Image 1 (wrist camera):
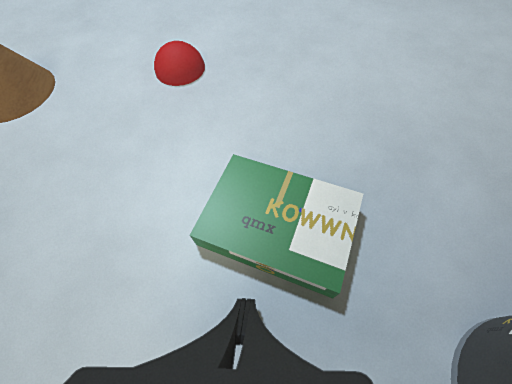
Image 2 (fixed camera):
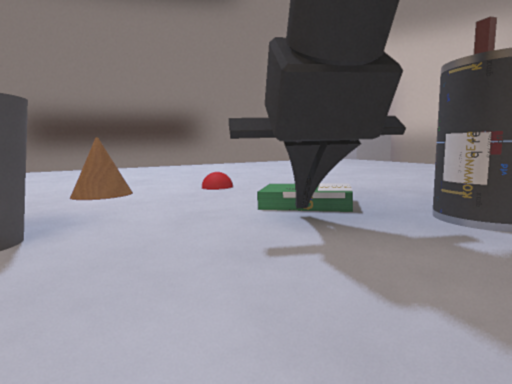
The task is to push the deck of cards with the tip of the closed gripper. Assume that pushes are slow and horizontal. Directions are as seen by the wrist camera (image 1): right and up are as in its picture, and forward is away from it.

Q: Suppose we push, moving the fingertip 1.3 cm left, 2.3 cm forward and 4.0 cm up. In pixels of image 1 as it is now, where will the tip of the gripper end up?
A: [226, 219]

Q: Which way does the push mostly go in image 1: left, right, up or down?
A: up

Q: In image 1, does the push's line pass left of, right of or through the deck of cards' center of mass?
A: Left of it

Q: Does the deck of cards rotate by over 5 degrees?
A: Yes
